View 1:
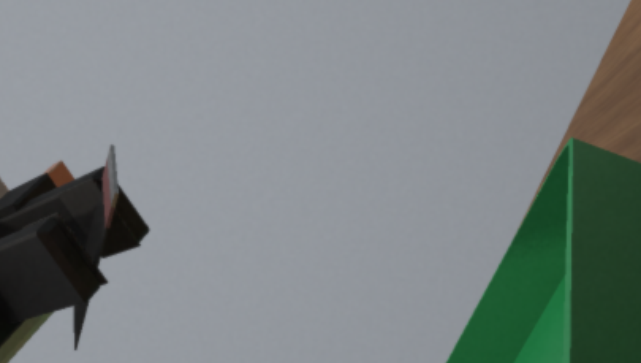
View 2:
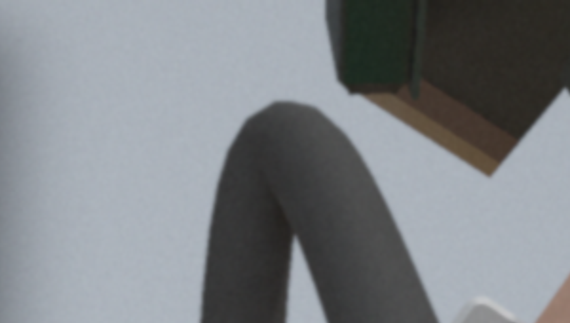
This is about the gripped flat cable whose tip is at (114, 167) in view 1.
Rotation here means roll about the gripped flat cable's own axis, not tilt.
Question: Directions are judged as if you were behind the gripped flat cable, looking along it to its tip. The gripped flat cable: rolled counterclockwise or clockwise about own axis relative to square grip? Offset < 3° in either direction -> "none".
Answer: clockwise
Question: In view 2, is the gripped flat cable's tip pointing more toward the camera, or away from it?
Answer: away
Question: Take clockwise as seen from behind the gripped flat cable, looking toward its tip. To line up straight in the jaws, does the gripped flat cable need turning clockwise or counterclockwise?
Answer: counterclockwise
